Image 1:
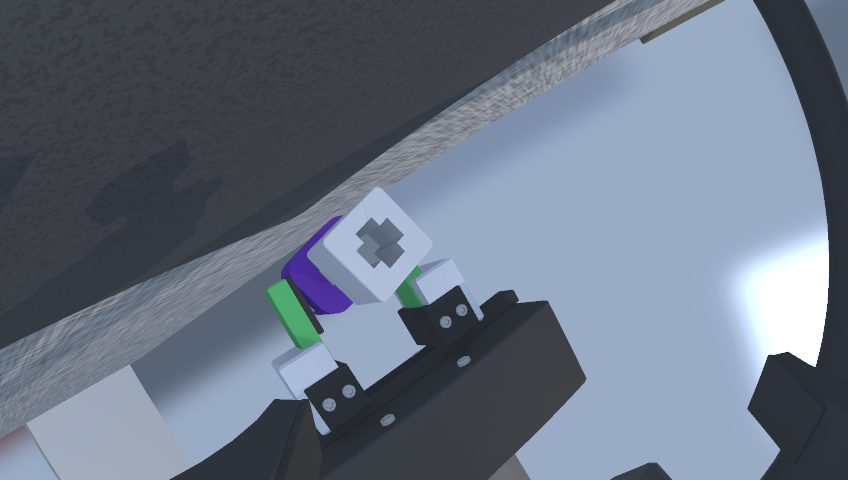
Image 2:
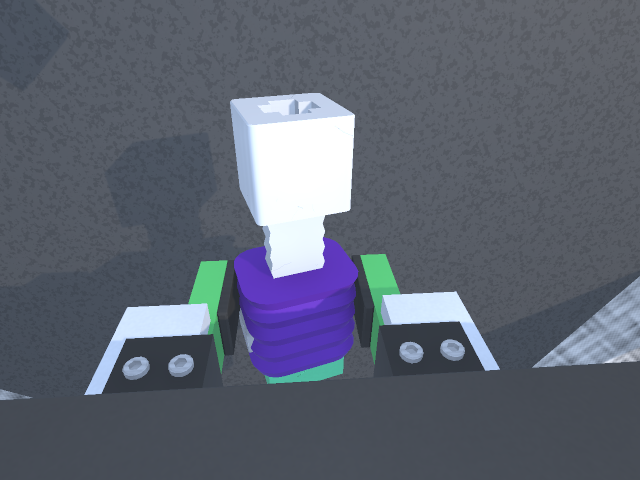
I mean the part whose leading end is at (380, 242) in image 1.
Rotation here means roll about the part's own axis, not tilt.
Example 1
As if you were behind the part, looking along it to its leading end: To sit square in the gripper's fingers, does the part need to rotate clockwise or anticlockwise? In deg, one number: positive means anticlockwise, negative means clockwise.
16
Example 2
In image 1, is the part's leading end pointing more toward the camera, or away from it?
Toward
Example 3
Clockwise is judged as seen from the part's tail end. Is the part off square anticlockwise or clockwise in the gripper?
Clockwise
